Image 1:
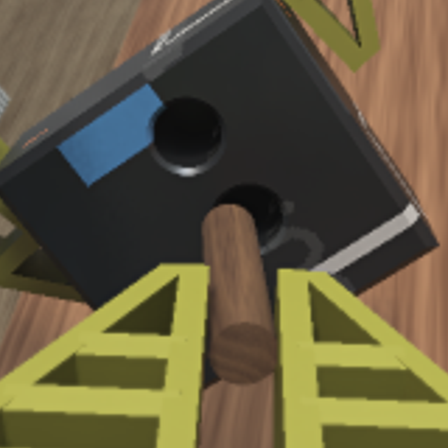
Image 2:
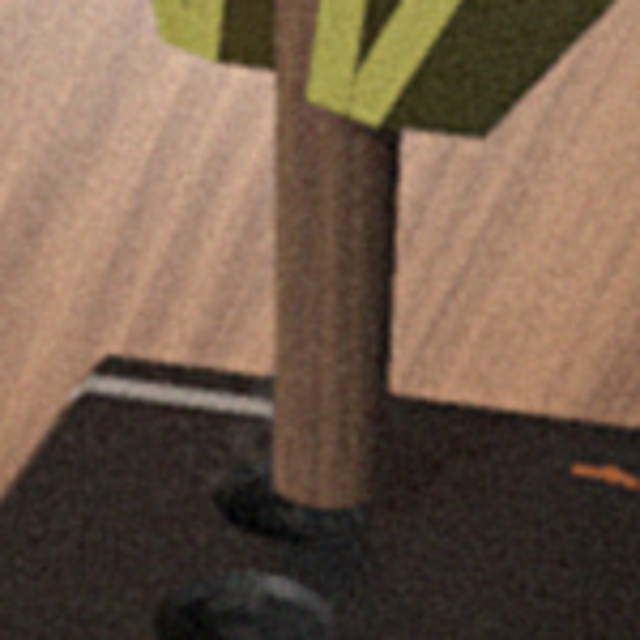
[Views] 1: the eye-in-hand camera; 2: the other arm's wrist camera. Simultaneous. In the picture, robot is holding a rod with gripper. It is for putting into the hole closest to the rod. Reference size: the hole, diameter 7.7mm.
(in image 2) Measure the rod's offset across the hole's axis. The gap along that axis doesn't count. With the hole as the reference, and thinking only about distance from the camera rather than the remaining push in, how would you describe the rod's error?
Closer to the camera than the target

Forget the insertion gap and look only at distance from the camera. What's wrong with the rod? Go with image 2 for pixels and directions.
Too close to the camera.

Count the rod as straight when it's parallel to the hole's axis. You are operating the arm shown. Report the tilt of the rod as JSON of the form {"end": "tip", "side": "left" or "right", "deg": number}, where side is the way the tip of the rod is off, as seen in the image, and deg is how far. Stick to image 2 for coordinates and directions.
{"end": "tip", "side": "right", "deg": 3}

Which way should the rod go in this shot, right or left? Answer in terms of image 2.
It should go left.

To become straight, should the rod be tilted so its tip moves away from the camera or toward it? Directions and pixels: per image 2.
It should be tilted so its tip moves away from the camera.

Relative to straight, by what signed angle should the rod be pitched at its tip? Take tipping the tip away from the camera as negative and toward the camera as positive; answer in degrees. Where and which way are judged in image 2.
-3°

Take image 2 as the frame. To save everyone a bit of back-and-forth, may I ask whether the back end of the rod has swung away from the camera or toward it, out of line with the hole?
Away
